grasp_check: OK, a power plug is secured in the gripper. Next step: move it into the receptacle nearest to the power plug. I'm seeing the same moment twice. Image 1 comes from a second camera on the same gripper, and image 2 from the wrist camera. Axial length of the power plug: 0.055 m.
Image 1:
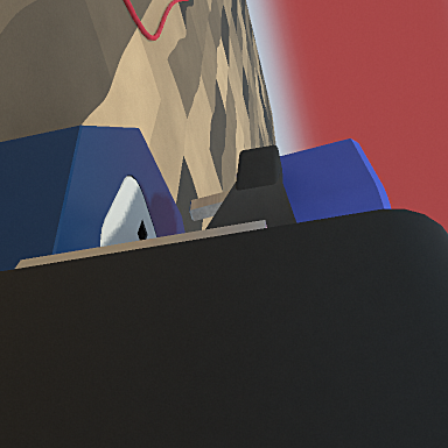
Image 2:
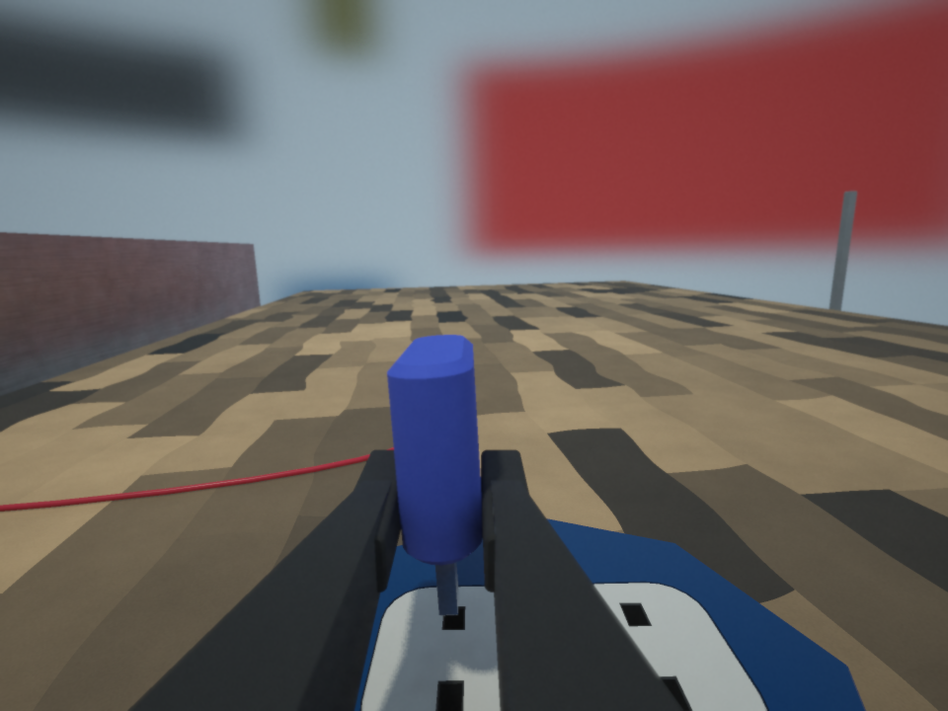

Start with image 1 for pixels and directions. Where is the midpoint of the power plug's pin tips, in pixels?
(188, 229)

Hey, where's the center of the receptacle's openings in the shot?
(135, 255)

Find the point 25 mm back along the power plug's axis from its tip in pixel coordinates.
(272, 208)

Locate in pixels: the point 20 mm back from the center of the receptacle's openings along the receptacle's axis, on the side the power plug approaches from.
(205, 241)

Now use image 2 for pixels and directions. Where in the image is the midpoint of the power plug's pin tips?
(451, 575)

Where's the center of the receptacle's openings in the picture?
(452, 653)

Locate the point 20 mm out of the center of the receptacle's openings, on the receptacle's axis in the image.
(449, 577)

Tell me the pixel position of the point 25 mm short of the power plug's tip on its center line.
(444, 477)

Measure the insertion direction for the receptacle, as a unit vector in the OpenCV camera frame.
[0.02, 0.98, 0.21]

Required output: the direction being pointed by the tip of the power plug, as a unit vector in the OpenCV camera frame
[0.06, 0.98, 0.17]

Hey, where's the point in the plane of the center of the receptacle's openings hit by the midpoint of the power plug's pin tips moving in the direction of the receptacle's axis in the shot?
(453, 626)

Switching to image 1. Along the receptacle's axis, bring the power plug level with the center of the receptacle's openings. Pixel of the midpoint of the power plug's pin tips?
(140, 239)

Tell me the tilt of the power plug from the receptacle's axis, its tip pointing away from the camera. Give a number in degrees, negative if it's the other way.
-1

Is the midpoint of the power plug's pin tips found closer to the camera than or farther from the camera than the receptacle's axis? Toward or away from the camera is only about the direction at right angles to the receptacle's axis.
farther

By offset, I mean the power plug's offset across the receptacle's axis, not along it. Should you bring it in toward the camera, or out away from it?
In toward the camera

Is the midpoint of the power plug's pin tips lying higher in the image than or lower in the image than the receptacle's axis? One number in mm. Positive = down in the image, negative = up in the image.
-4.1

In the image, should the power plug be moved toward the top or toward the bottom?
Bottom

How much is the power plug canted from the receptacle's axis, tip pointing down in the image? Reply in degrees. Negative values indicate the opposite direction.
3

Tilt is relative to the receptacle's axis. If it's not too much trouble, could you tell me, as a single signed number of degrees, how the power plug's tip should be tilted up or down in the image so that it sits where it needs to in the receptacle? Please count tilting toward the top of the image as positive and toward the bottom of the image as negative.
+3°

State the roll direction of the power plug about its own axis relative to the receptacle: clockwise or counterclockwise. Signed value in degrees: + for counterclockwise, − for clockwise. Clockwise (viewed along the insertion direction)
0

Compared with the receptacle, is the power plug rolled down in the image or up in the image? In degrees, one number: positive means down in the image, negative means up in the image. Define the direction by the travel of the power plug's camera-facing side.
0

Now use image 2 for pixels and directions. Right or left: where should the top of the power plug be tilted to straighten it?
right

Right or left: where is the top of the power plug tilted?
left

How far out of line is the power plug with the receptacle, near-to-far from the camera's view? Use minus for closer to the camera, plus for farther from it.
+8.1 mm

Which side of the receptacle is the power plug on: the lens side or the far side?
the far side
